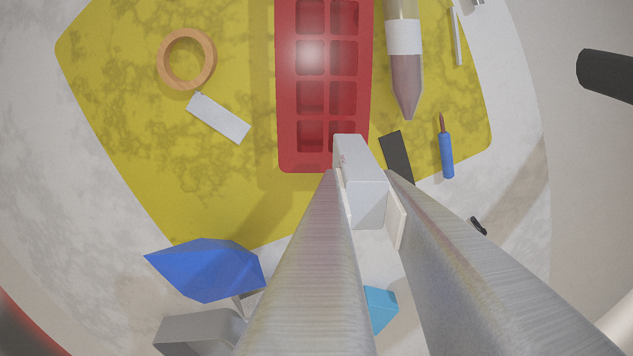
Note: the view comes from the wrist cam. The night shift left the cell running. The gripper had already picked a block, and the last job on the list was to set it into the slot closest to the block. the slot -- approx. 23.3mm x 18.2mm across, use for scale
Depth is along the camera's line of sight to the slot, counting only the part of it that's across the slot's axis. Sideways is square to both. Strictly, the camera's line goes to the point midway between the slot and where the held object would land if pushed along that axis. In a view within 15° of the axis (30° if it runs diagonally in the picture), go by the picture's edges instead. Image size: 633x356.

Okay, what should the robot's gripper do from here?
It's lined up and straight, so slide it straight in.
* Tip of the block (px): [346, 151]
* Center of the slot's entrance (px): [341, 136]
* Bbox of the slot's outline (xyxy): [328, 120, 355, 153]
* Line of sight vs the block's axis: 21 deg
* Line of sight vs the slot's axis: 18 deg
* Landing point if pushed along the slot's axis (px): [341, 136]
